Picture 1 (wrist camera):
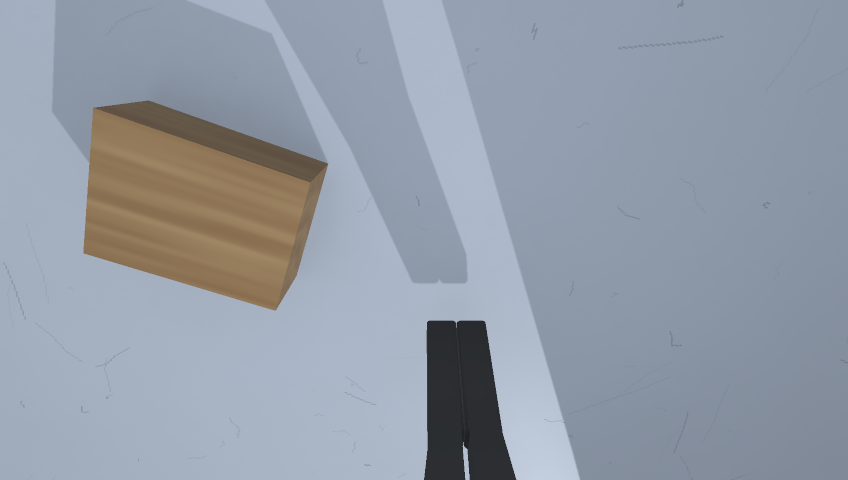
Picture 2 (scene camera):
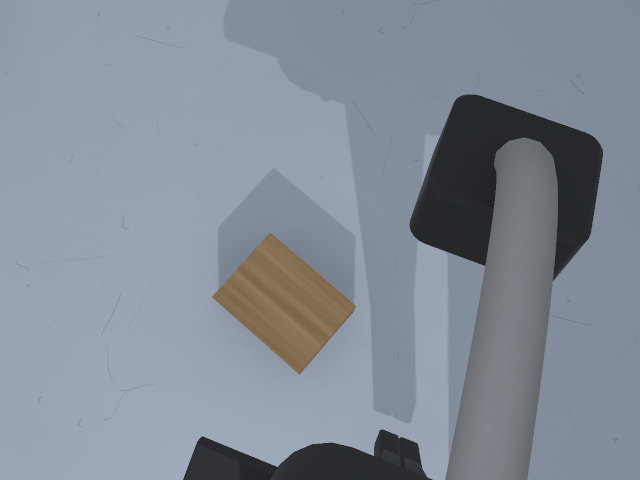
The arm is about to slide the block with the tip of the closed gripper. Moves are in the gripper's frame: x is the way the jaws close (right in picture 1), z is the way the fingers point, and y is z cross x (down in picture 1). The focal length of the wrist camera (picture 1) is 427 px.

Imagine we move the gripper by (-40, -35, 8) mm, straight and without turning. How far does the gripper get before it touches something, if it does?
About 45 mm
